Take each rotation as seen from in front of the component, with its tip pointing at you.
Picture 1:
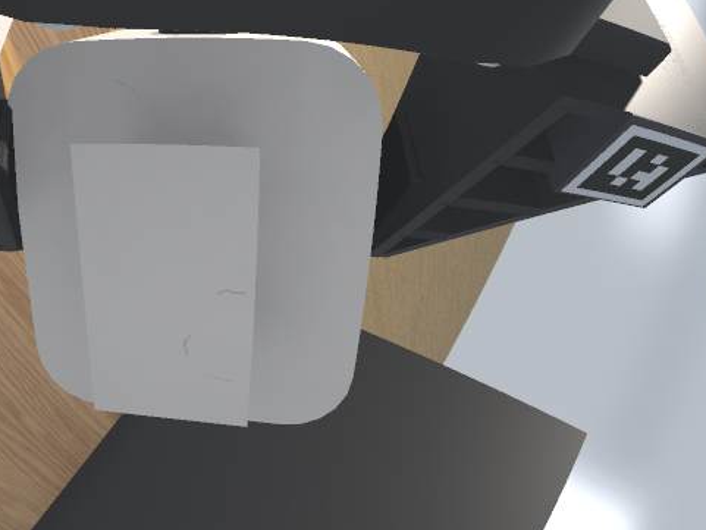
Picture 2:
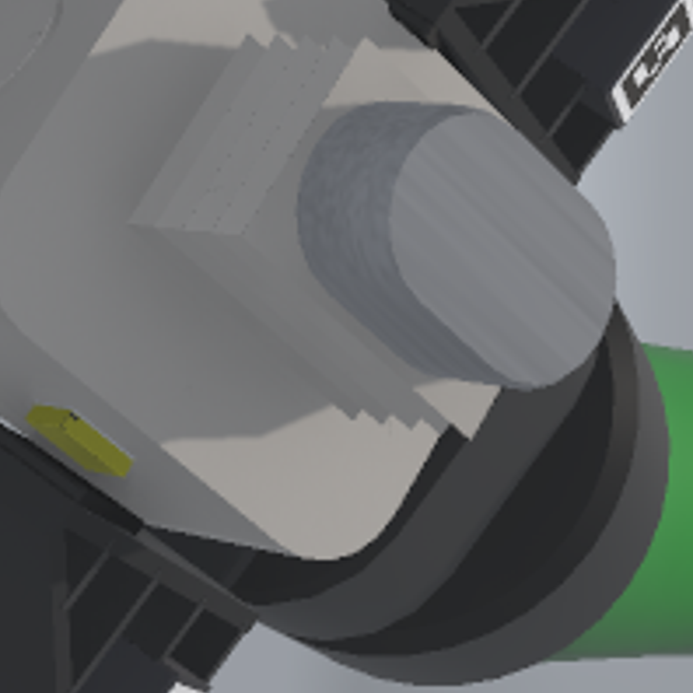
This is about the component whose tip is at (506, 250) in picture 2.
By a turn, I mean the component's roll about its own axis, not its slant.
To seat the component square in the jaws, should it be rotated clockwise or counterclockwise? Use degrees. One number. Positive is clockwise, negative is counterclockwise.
-3
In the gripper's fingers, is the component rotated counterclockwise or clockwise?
Clockwise
